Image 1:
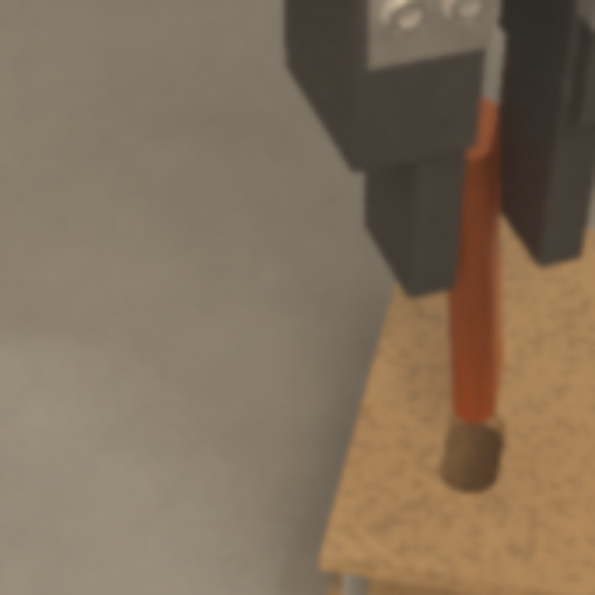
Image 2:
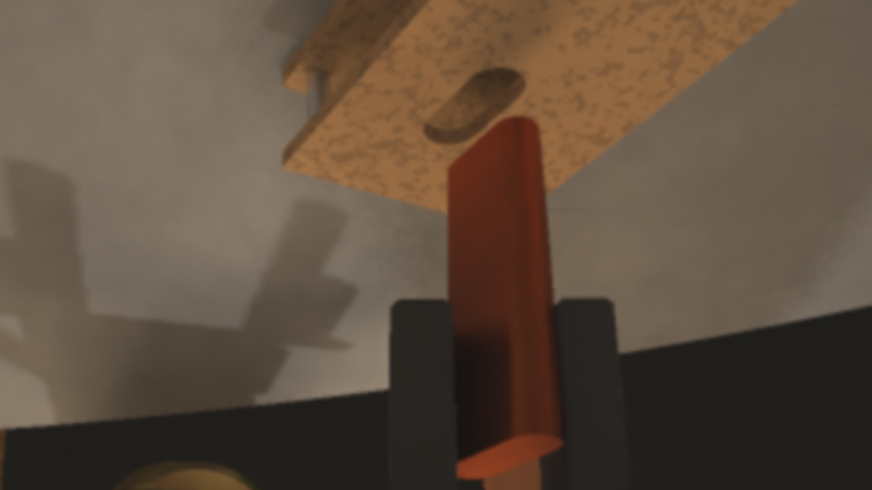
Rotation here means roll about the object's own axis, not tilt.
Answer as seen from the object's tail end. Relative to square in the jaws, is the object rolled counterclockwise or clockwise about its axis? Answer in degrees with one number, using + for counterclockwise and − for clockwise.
-31

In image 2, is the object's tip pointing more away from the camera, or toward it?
away

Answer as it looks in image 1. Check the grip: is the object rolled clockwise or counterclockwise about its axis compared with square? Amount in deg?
31° clockwise
